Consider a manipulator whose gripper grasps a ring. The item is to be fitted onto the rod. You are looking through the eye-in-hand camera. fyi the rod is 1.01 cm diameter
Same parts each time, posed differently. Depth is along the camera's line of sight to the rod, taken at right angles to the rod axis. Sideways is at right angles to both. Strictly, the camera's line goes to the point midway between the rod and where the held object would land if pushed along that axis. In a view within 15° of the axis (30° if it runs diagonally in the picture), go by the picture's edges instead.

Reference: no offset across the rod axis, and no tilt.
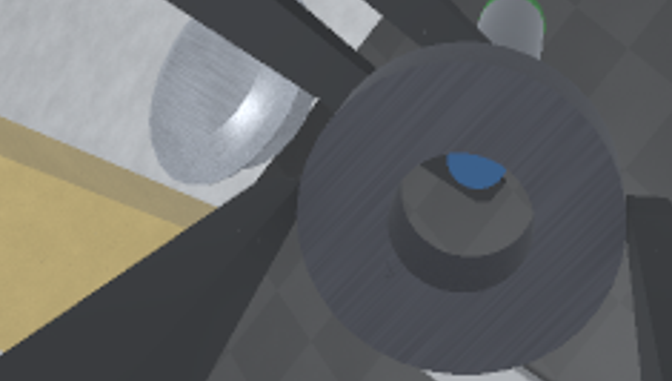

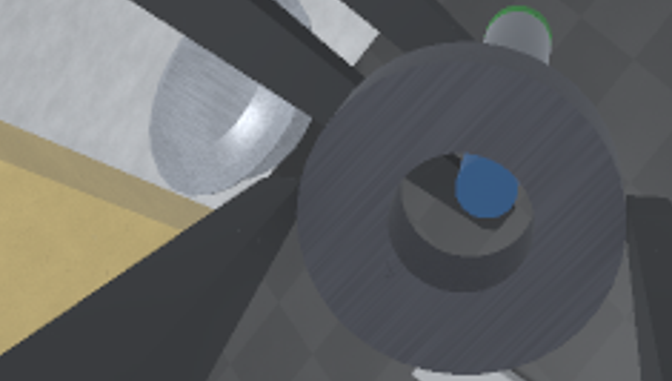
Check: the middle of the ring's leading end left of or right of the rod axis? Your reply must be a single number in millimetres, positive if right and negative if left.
-3
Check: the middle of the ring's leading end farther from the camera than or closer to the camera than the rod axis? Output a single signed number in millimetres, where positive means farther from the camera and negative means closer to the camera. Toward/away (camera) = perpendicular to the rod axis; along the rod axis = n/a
-2
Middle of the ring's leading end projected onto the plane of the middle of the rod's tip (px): (474, 171)
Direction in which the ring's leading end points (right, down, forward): [0.04, -0.28, 0.96]

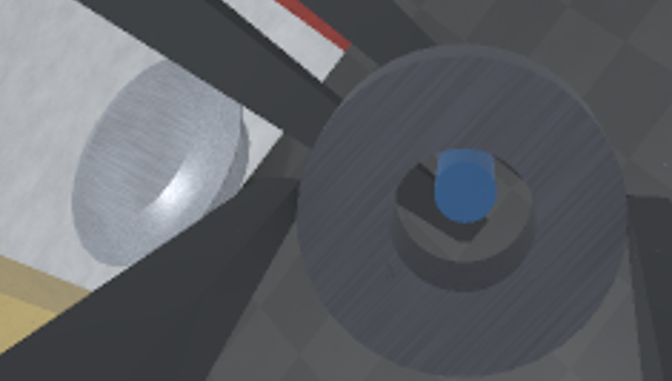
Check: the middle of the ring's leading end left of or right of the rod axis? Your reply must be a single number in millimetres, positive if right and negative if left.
0
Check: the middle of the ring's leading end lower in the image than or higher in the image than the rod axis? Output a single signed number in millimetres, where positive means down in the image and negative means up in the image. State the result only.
-2
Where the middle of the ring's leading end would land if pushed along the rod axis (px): (464, 179)
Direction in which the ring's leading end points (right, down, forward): [-0.04, -0.21, 0.98]

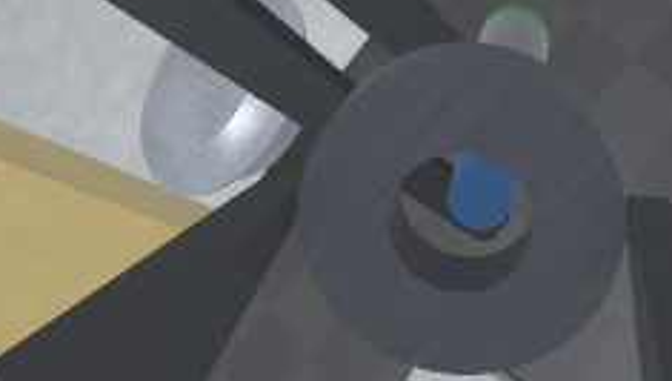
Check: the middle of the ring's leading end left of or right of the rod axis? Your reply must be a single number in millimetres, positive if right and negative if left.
-2
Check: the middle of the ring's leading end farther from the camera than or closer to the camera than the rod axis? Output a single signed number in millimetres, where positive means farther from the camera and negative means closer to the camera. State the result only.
-1
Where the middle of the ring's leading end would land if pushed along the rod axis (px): (470, 188)
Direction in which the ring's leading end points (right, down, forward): [0.04, -0.28, 0.96]

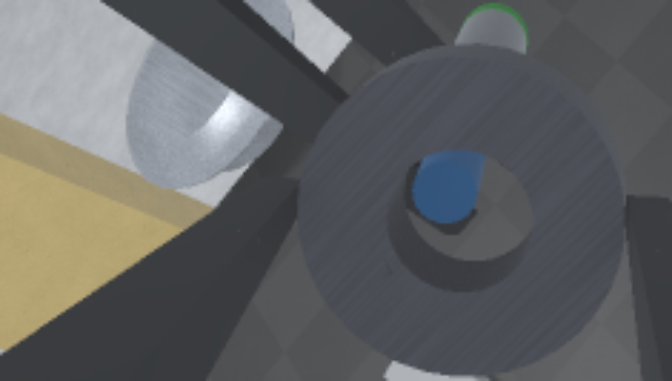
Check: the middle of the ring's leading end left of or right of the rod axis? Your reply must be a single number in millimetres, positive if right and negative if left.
+4
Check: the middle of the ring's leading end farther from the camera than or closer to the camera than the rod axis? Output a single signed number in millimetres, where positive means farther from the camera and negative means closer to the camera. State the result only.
-2
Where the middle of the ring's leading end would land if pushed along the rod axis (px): (473, 188)
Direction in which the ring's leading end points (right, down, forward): [0.08, -0.23, 0.97]

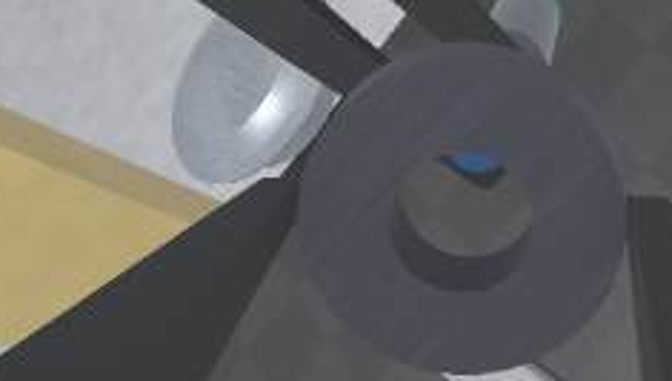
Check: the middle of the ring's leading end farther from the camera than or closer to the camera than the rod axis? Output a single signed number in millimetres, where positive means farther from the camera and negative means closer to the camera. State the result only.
+5
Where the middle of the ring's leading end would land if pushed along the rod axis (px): (476, 173)
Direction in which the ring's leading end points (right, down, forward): [0.04, -0.28, 0.96]
